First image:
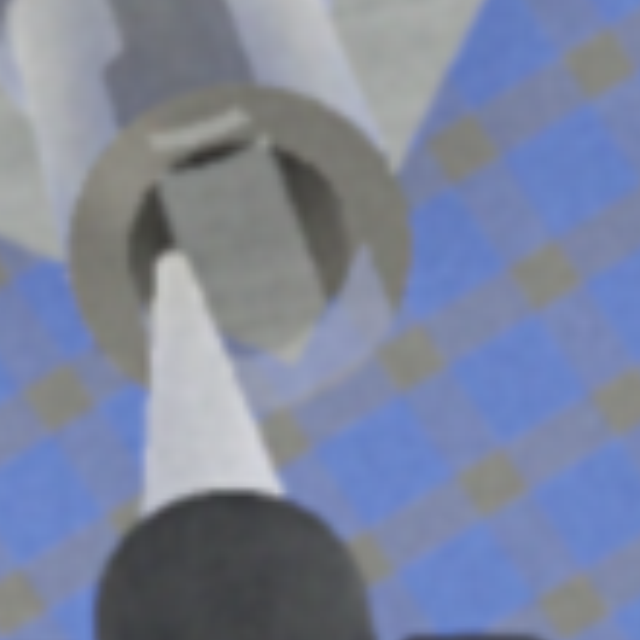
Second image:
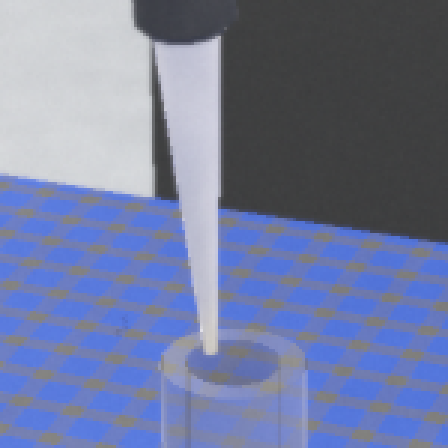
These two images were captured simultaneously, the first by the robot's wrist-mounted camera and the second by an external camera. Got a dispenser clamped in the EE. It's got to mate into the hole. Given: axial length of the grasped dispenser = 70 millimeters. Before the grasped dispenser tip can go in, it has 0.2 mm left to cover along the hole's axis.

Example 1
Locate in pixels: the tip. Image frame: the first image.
(172, 267)
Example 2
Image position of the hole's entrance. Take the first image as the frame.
(239, 250)
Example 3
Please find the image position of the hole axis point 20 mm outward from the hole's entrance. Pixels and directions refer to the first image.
(295, 419)
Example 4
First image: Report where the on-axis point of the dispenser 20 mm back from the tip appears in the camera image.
(205, 464)
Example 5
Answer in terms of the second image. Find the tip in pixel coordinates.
(210, 351)
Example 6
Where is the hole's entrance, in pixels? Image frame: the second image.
(233, 362)
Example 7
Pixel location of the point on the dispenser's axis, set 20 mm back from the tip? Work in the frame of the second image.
(195, 154)
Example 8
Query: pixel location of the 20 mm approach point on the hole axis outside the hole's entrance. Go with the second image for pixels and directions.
(231, 163)
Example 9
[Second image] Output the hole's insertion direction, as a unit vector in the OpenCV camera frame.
[0.04, 0.93, 0.37]
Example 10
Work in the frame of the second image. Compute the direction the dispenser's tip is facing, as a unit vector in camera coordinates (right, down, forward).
[0.10, 0.93, 0.36]
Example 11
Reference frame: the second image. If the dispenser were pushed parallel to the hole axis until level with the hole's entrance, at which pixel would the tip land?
(210, 353)
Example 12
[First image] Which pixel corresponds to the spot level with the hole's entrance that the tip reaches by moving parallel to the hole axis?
(172, 266)
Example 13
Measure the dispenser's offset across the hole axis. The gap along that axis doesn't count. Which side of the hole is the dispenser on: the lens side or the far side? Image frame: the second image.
the far side
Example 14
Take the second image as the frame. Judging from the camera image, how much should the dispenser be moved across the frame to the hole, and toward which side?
2 mm toward the right
